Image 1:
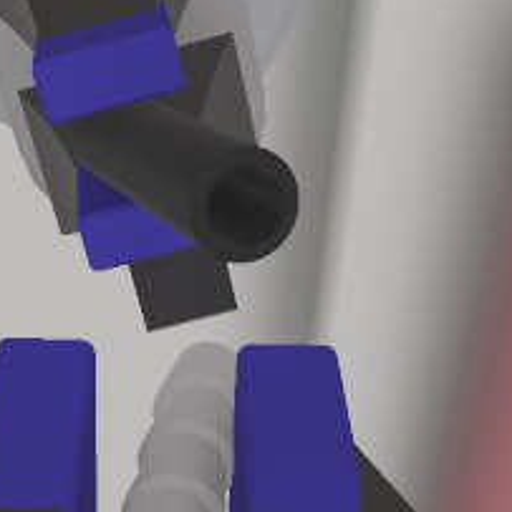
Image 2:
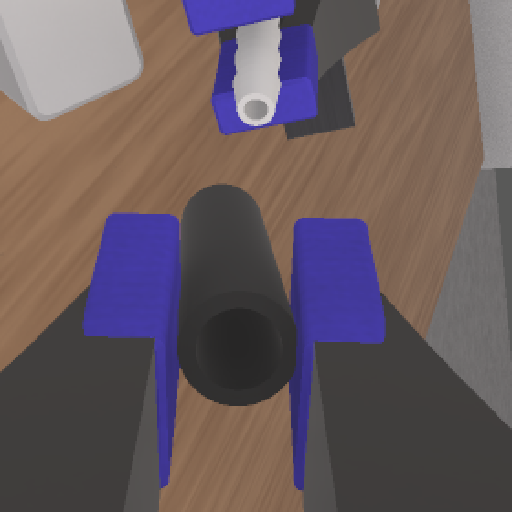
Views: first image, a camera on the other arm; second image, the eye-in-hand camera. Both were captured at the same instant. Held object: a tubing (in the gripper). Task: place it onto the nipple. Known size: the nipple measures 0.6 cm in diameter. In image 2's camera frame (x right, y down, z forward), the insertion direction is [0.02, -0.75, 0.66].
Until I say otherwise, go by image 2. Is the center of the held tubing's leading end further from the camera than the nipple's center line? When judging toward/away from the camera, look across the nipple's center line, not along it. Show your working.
Image 2: leading end at (221,224), nipple at (255,109)
Image 1: leading end at (246,206), nipple at (209,372)
Let g be the gap along the axis, d the offset away from image 2's camera, and s the offset to the right in image 2
s ≈ -3.4 mm
In image 2 it looks 12.4 mm out along the axis: 0.56 g + 0.83 d + 0.02 s = 12.4
In image 1 it looks -0.3 mm across the axis (right is positive): 0.89 d + 0.45 s = -0.3
Solving: g = 20.2 mm, d = 1.4 mm
Final answer: yes
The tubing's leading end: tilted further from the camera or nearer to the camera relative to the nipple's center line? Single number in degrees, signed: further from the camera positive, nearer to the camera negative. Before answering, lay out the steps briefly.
If it were straight, the tubing would be seen about 40° from end-on
It's seen about 13° from end-on
Its tail end leans 40 - 13 = 27° nearer to the camera, so its leading end points further from the camera
Final answer: 27
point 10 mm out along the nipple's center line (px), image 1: (225,307)
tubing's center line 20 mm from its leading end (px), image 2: (228,272)
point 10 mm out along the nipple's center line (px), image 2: (254,158)
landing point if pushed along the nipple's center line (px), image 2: (228,117)
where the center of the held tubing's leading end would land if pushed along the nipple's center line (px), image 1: (216,324)
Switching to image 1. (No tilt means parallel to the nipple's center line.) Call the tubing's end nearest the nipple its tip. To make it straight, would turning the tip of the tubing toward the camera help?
No
